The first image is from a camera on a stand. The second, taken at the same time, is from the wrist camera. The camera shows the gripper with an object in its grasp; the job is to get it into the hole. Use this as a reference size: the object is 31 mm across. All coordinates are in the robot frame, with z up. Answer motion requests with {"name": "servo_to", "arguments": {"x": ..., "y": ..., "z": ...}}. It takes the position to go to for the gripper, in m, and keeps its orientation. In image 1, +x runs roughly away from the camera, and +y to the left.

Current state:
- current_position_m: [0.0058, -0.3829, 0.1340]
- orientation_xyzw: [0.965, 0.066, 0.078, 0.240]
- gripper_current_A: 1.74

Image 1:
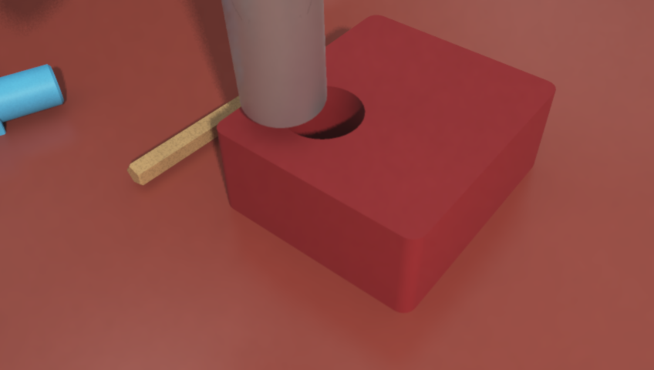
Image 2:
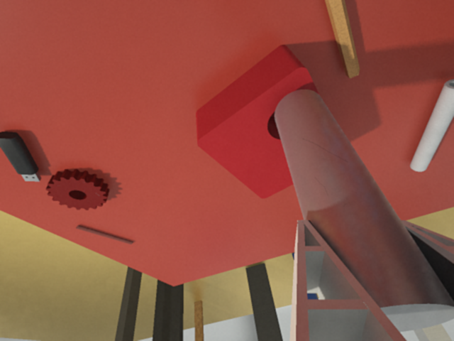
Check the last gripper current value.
1.74 A
